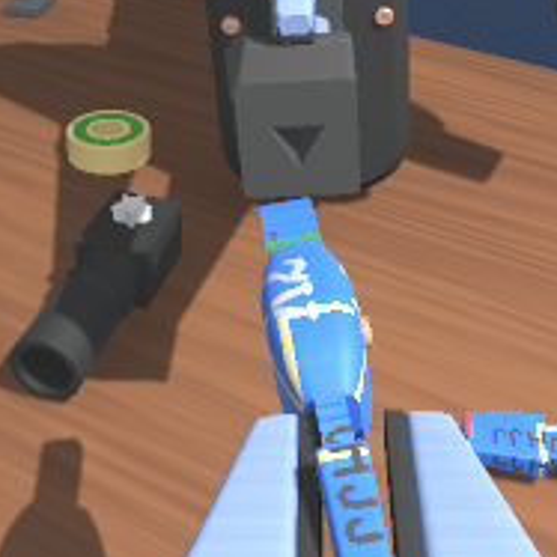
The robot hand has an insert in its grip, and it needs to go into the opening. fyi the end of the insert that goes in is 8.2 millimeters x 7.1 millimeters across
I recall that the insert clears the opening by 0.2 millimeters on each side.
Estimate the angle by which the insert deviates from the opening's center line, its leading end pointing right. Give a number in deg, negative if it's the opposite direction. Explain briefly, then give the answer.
Leading end at (286, 213)
50 mm back along its center line: (336, 437)
If it were straight, that would be at (276, 443)
The difference has a component of 59.4 px right
At about 8.68 px/mm, that's 59.4 / 8.68 = 6.8 mm
Its tail end leans asin(6.8 / 50) = 8° that way, so its leading end points left
Answer: -8

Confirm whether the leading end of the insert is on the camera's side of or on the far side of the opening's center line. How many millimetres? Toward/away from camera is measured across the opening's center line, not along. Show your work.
Leading end at (286, 213), opening at (298, 140)
Gap along the axis ≈ 22.6 mm
Pushed straight in, it lands at (289, 148)
Its miss has a component of 7.6 px away from the camera
Scale that way ≈ 4.87 px/mm
Offset = 7.6 / 4.87 = 1.6 mm
Answer: far side, 1.6 mm

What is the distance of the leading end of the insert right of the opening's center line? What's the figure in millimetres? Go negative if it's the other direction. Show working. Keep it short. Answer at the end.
Leading end at (286, 213), opening at (298, 140)
Gap along the axis ≈ 22.6 mm
Pushed straight in, it lands at (289, 148)
Its miss has a component of 8.2 px left
Scale that way ≈ 5.51 px/mm
Offset = 8.2 / 5.51 = 1.5 mm
Answer: -1.5

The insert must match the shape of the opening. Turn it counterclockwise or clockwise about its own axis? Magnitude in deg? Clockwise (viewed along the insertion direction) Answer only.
clockwise, 5°

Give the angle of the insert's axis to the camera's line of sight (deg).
32°

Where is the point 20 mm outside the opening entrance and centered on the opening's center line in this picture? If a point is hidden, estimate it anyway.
(296, 197)

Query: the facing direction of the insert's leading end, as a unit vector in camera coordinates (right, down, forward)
[-0.10, -0.47, 0.88]

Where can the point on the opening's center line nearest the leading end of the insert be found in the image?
(296, 205)
